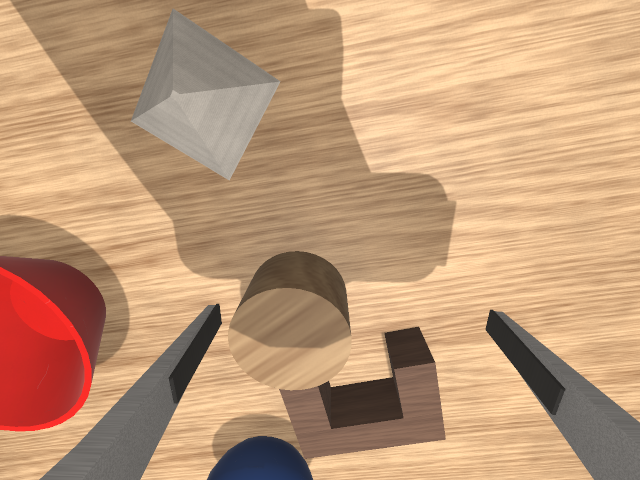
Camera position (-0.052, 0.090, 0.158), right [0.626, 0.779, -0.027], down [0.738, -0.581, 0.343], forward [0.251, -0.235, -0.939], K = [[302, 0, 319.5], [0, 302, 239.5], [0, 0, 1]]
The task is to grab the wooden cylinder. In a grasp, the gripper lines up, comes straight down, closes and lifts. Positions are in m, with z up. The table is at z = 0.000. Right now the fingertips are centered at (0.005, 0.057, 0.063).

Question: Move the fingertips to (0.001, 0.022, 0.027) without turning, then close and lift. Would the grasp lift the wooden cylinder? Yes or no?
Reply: Yes

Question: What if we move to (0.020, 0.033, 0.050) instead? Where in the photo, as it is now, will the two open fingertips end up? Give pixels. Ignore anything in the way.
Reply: (218, 347) and (439, 353)

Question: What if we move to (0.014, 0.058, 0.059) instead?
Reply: (243, 321) and (497, 327)

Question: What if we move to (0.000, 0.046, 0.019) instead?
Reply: (229, 267) and (420, 271)
